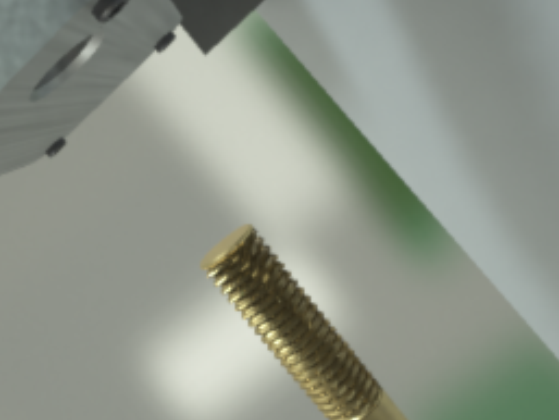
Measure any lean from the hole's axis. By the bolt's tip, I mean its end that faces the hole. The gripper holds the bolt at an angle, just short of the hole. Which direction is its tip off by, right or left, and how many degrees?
Right, 1.9 degrees
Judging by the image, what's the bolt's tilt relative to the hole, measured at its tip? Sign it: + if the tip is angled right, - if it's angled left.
1.9°
